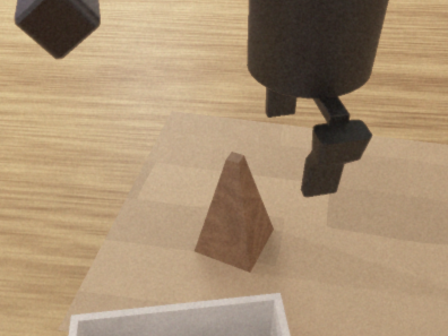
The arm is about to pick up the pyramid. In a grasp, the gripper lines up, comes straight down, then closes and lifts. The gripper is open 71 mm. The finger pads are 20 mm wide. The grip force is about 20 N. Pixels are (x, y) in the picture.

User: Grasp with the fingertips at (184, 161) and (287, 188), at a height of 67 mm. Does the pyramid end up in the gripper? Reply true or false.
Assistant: true
